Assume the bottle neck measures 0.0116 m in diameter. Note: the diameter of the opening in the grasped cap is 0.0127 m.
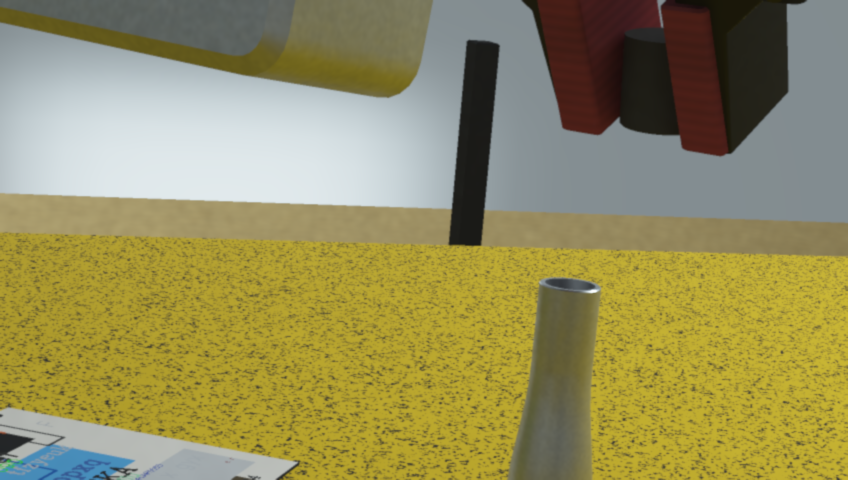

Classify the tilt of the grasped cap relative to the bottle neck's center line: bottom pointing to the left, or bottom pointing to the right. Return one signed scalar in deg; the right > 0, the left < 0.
3
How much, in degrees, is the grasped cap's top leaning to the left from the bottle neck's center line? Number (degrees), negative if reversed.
3
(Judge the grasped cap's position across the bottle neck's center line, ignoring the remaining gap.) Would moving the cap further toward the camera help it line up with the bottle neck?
No
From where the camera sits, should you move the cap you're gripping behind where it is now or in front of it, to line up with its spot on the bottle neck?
Behind
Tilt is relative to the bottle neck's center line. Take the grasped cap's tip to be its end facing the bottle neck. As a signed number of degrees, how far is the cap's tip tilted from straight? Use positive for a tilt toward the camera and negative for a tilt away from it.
-7°
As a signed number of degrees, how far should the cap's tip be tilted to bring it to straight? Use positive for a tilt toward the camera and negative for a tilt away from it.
+7°
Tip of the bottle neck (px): [570, 284]
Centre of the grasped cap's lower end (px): [664, 125]
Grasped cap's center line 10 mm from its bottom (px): [668, 69]
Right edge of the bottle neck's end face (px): [601, 287]
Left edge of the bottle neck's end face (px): [539, 280]
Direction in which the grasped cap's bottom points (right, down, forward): [-0.02, 0.96, 0.30]
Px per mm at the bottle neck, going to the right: 5.4
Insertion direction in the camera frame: [-0.08, 0.98, 0.19]
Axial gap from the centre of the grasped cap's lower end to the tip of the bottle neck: 32.5 mm
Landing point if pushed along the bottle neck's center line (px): [644, 304]
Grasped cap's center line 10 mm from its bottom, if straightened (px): [670, 68]
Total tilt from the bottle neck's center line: 7°
